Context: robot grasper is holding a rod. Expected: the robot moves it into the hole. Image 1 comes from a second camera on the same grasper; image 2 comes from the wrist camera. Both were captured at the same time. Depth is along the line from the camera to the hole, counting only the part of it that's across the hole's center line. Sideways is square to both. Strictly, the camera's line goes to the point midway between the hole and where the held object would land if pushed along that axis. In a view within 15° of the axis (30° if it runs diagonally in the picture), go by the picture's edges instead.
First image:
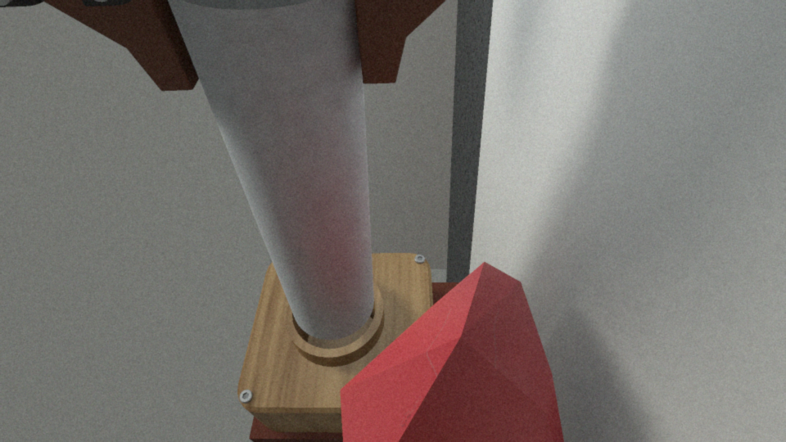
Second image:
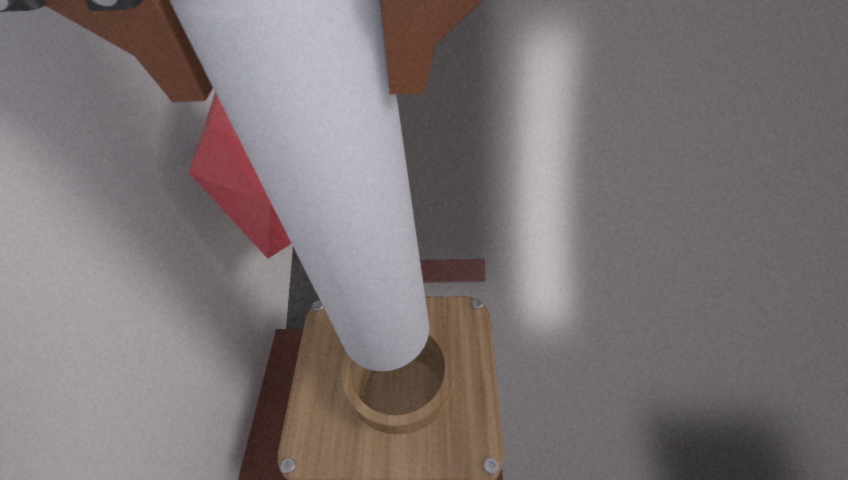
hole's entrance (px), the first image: (334, 308)

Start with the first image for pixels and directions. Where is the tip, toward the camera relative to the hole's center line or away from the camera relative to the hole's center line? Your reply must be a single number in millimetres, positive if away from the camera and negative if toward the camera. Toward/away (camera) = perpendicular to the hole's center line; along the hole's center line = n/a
-7

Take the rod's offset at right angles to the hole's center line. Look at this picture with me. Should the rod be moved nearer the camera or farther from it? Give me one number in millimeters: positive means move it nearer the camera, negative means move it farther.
-7 mm
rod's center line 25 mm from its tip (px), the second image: (374, 294)
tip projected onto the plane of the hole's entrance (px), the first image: (339, 321)
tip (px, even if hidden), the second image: (386, 331)
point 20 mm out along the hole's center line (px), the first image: (326, 284)
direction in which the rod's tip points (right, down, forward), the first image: [-0.01, 0.64, 0.77]
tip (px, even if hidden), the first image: (334, 303)
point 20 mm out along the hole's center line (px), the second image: (392, 343)
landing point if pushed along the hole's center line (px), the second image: (390, 351)
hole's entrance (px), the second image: (397, 366)

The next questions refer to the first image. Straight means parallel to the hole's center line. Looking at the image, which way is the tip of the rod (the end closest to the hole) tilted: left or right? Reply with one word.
left

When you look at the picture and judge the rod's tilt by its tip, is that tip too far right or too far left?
The tip is too far left.

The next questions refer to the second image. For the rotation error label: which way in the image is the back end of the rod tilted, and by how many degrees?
Left, 2°

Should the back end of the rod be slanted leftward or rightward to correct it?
It should be slanted rightward.
